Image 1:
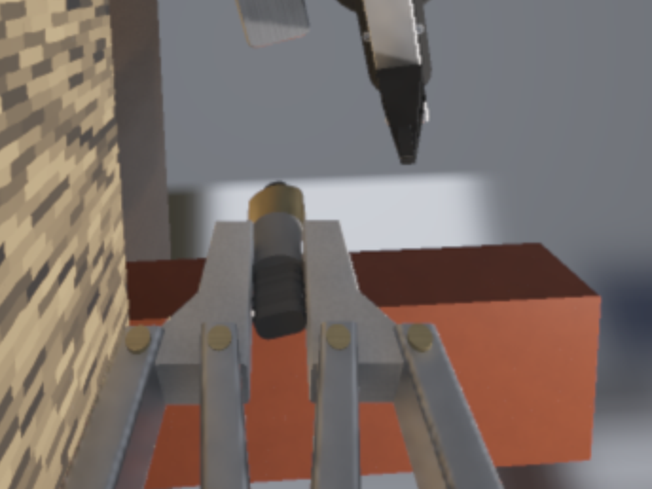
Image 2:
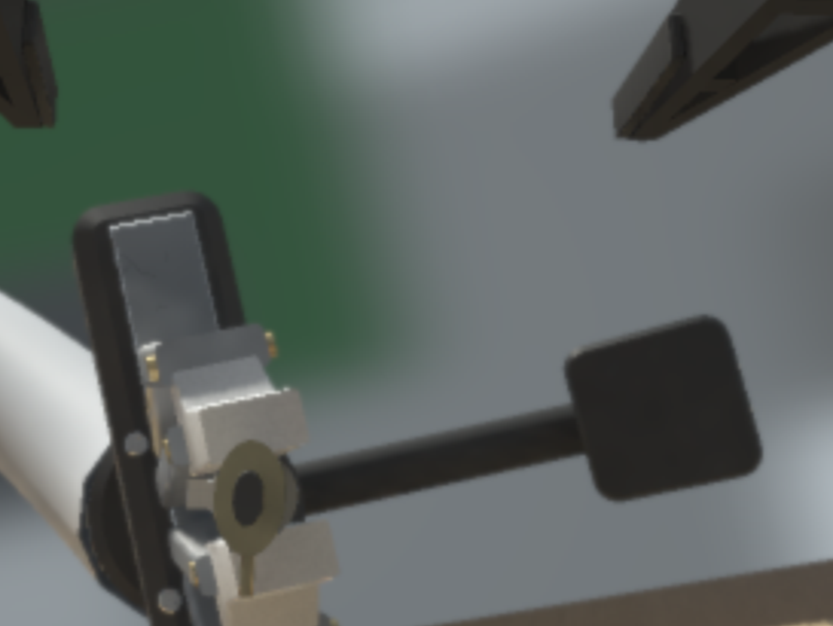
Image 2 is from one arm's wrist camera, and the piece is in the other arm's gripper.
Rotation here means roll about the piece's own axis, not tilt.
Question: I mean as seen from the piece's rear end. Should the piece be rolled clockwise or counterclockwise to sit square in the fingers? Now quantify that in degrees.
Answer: clockwise, 16°

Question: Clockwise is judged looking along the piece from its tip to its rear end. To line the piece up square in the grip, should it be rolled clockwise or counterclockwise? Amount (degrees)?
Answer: counterclockwise, 16°

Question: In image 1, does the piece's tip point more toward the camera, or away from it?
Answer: away
